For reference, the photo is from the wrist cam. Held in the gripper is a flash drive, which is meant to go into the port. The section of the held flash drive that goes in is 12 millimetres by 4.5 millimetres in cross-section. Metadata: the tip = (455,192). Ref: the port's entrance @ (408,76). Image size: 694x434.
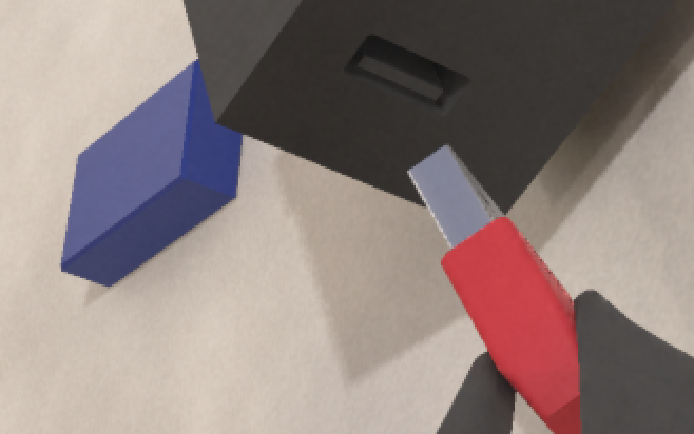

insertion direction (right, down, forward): [-0.29, -0.54, 0.79]
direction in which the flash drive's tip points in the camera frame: [-0.39, -0.55, 0.73]
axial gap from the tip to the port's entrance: 14.9 mm
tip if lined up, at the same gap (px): (445,166)
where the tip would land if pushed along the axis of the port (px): (418,101)

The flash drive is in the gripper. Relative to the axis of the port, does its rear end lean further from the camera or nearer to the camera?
further

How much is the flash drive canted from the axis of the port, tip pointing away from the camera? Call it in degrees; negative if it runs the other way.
-4

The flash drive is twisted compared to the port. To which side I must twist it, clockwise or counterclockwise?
Counterclockwise

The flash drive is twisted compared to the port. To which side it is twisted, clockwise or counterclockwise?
Clockwise

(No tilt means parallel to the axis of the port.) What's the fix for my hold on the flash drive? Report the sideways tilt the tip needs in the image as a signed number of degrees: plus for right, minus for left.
5°

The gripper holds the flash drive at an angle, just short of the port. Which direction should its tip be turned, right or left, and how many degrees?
Right, 5 degrees

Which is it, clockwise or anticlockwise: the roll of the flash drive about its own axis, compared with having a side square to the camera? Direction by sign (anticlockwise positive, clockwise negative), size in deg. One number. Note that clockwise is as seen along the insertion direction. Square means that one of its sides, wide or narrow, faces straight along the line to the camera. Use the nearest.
6

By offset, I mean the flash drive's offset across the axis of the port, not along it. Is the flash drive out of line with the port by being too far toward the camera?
No
